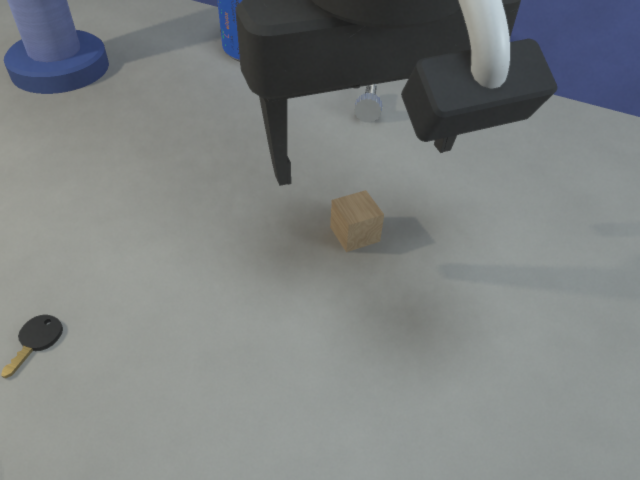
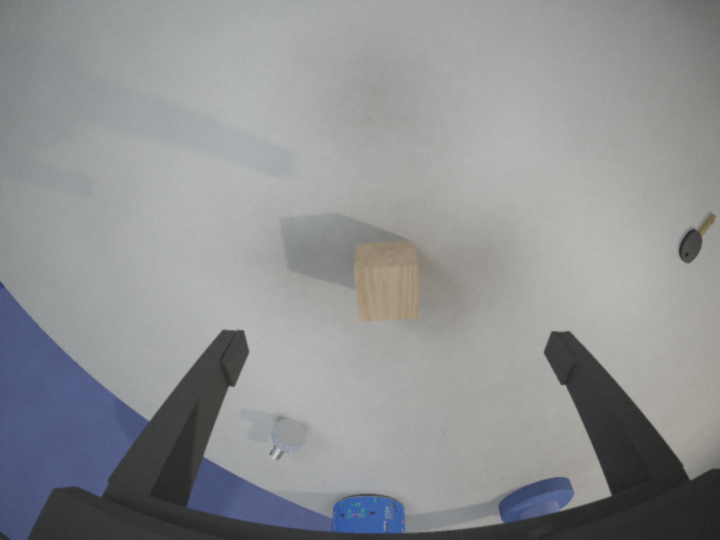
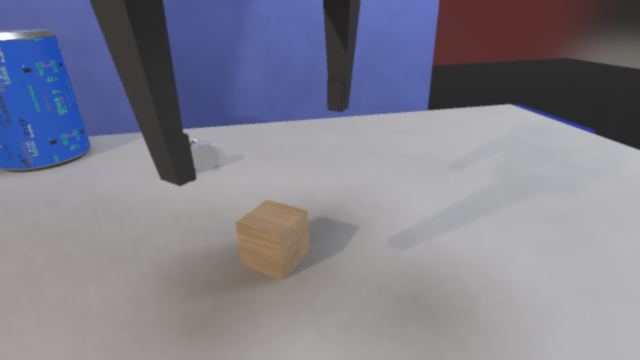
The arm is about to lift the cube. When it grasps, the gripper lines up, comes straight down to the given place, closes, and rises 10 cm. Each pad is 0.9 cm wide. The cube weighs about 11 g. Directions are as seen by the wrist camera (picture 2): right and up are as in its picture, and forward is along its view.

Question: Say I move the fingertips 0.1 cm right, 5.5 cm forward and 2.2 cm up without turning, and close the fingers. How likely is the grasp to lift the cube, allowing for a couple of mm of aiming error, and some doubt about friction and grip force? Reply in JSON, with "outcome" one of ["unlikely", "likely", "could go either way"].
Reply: {"outcome": "likely"}

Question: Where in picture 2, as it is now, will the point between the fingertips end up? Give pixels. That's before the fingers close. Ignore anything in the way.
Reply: (389, 272)
